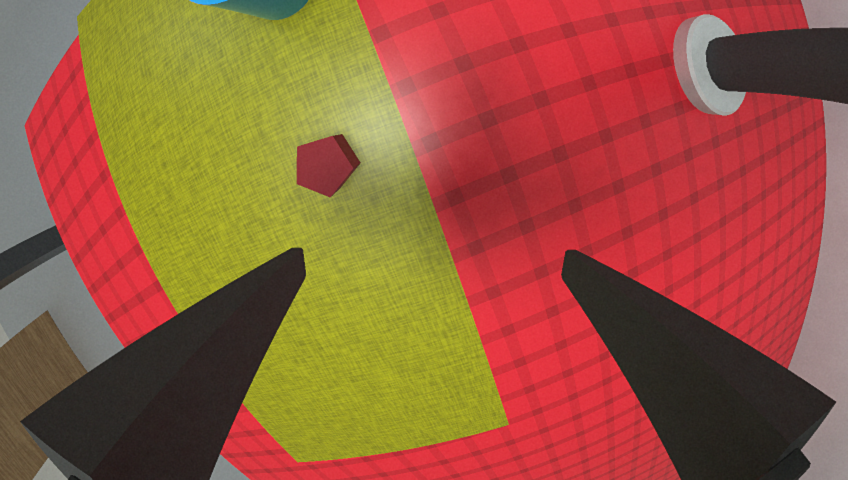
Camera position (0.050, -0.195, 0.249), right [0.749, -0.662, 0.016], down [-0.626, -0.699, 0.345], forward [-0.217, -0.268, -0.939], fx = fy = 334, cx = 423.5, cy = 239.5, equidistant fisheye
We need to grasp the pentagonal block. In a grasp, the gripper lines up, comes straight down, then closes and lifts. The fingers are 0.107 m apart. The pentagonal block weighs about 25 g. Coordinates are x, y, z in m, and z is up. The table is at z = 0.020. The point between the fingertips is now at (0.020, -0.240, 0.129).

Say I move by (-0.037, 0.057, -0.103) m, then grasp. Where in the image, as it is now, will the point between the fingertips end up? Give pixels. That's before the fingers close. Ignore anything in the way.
(332, 177)

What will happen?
It's held firmly, and lifts cleanly.

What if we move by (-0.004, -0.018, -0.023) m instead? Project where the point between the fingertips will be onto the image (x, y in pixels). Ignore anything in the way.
(452, 273)

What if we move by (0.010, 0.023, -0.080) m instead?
(416, 172)
